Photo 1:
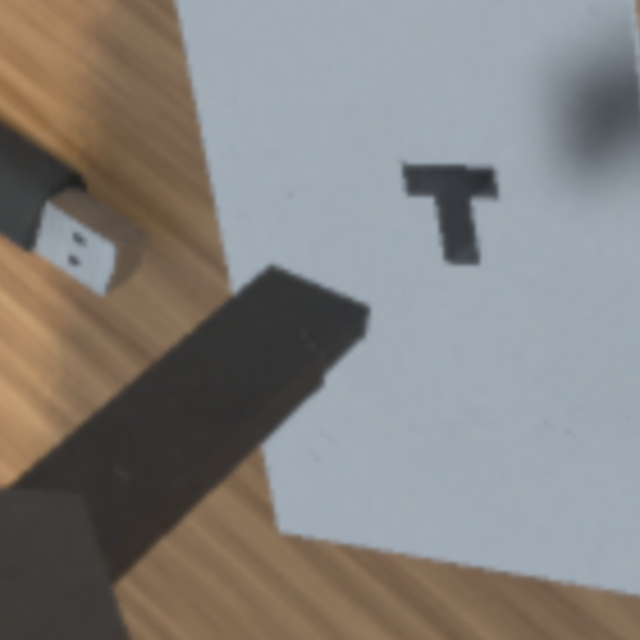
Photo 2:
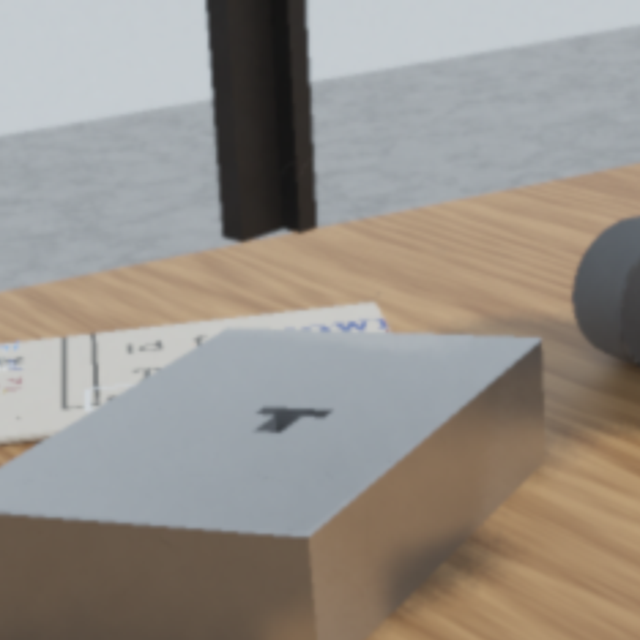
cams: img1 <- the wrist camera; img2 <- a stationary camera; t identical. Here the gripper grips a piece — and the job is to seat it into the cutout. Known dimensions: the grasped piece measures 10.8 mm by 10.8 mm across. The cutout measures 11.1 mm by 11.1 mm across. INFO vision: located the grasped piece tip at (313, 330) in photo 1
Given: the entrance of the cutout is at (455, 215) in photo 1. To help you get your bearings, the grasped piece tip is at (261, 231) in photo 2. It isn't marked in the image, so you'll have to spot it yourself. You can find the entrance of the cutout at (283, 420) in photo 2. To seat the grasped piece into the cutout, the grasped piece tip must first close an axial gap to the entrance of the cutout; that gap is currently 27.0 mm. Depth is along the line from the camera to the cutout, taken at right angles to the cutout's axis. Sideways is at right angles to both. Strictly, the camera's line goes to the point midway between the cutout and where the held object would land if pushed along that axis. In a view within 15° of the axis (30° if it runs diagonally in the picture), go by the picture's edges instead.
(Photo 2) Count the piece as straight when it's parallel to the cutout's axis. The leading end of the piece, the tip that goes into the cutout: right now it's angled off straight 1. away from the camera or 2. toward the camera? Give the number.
1

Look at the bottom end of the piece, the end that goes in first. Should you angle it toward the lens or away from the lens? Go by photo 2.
toward

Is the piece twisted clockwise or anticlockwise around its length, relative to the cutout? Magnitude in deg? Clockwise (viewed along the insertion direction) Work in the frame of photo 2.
22° clockwise

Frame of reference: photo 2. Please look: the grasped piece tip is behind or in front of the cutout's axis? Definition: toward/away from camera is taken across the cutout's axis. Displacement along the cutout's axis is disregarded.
in front

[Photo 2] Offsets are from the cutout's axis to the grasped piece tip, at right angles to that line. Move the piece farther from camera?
Yes

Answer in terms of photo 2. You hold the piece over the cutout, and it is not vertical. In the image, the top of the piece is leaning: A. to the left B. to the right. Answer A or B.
B

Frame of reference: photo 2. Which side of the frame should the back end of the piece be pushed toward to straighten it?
Left

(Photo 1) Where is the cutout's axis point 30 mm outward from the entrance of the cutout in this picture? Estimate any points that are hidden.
(293, 329)

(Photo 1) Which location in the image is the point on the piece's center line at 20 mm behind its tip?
(203, 431)

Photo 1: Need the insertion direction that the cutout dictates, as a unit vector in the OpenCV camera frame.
[0.64, -0.36, 0.68]

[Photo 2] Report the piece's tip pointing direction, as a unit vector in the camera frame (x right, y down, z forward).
[0.06, 0.85, 0.52]

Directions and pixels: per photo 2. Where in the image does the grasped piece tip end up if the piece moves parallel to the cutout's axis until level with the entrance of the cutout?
(279, 423)

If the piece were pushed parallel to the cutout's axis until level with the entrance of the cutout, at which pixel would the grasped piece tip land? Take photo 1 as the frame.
(457, 227)
